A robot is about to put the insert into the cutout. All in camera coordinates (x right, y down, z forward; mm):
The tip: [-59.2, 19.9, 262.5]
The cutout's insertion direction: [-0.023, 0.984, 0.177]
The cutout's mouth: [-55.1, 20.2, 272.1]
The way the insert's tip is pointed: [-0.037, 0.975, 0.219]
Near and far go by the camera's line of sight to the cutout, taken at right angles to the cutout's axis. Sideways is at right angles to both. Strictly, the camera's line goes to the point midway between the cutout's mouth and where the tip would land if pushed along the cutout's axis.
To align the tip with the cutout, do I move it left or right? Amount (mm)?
6.0 mm right
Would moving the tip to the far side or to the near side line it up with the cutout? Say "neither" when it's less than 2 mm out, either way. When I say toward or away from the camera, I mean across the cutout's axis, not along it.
Far side
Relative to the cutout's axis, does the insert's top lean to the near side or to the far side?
Near side
